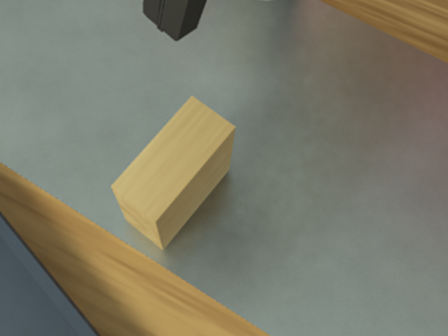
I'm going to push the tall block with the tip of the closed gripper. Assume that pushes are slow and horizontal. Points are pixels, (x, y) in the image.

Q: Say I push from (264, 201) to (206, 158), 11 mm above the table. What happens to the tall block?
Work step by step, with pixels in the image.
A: In the image, it goes mostly left.
The center of mass is at (176, 177). Projected to the push's height, it's at (177, 188).
The push's line passes above the center of mass.
Pushing left, above the center of mass, turns it counterclockwise.
Answer: It slides, and turns counterclockwise by about 30° (seen from above).
